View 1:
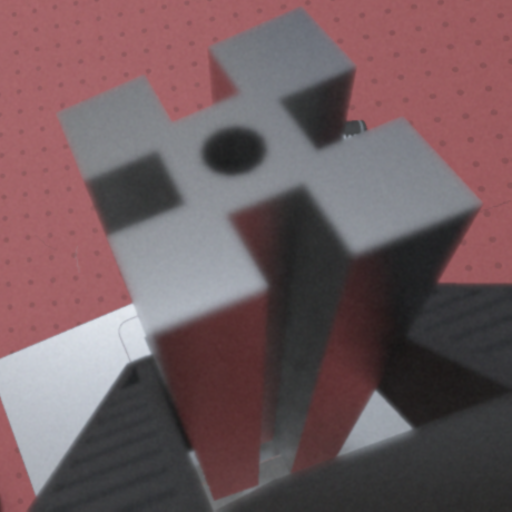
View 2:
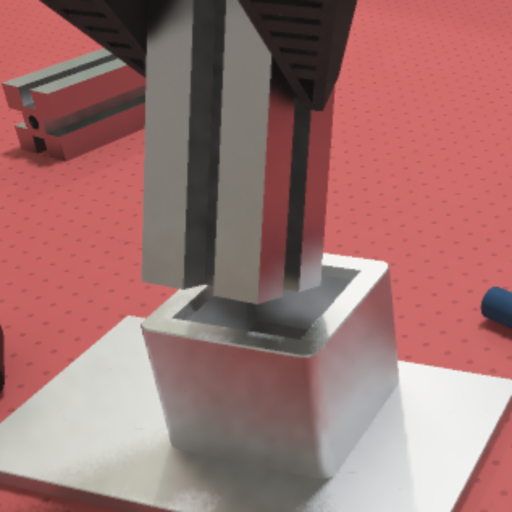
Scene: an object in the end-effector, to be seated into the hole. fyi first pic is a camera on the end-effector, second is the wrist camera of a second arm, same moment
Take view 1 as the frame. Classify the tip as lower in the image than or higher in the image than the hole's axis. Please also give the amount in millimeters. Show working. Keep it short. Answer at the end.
Tip at (245, 419), hole at (229, 373)
Gap along the axis ≈ 8.5 mm
Pushed straight in, it lands at (241, 416)
Its miss has a component of 43.0 px down in the image
Scale that way ≈ 3.86 px/mm
Offset = 43.0 / 3.86 = 11.1 mm
Answer: lower, 11.1 mm

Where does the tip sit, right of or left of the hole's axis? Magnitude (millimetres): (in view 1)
right, 2.3 mm

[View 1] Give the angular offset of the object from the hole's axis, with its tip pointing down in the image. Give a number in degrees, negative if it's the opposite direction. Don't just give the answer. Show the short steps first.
Tip at (245, 419)
50 mm back along its center line: (242, 350)
If it were straight, that would be at (282, 451)
The difference has a component of 99.3 px up in the image
At about 5.88 px/mm, that's 99.3 / 5.88 = 16.9 mm
Its tail end leans asin(16.9 / 50) = 20° that way, so its tip points down in the image
Answer: +20

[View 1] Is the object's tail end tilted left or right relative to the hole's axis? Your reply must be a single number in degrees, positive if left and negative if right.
+6

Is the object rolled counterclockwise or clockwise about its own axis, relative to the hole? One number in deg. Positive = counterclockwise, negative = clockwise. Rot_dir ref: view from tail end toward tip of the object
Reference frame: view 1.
-1

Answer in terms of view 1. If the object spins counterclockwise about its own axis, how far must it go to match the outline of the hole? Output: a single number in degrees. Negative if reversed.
+1

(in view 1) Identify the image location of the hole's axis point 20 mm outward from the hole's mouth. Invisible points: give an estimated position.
(238, 375)

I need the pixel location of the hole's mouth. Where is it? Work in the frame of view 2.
(270, 293)

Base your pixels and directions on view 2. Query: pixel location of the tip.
(234, 283)

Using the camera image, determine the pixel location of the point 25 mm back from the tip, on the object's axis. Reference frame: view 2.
(239, 177)

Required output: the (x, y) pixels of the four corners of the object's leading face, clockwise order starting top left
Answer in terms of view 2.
(141, 281), (215, 266), (320, 285), (257, 304)

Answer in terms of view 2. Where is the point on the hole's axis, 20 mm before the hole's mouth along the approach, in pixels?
(257, 220)

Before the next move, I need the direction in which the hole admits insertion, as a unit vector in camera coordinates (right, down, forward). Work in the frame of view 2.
[0.03, 0.82, 0.57]

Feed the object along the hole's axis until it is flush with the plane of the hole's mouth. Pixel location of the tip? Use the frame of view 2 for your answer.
(240, 314)
